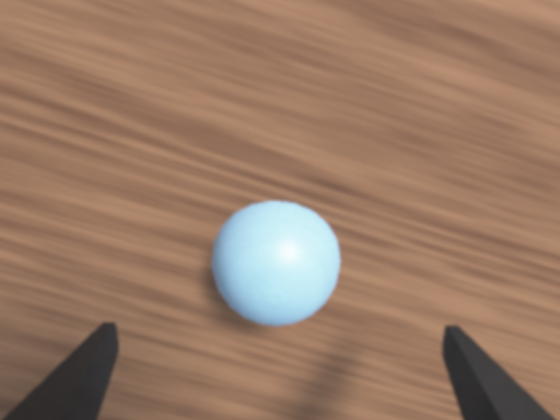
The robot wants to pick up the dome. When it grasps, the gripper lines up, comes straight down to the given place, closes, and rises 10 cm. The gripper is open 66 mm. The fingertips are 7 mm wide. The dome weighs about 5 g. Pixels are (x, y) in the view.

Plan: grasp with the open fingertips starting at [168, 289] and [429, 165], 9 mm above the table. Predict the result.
It slips out as the fingers close.
